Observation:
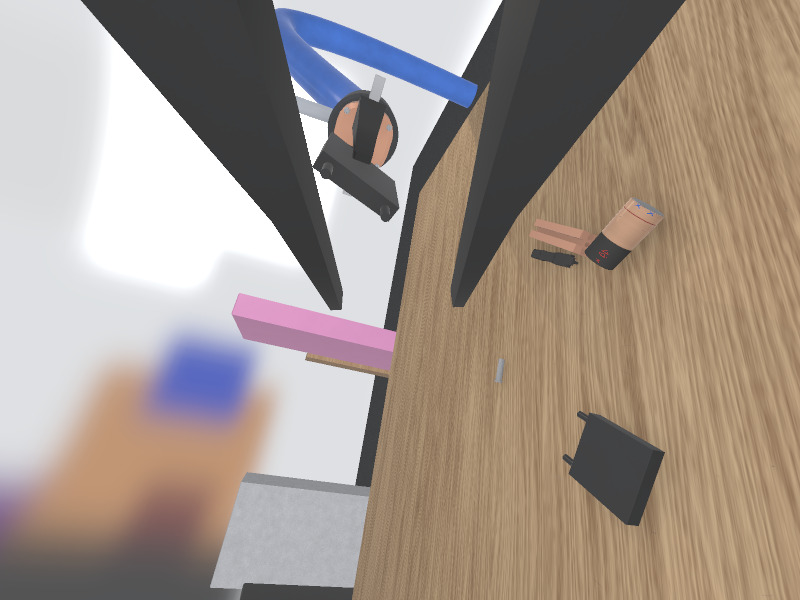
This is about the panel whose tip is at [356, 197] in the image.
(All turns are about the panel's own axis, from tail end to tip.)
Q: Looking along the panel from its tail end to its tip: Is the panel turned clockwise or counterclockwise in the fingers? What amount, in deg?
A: Counterclockwise, 18.0°
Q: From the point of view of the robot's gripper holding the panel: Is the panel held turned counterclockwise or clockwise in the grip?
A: Counterclockwise
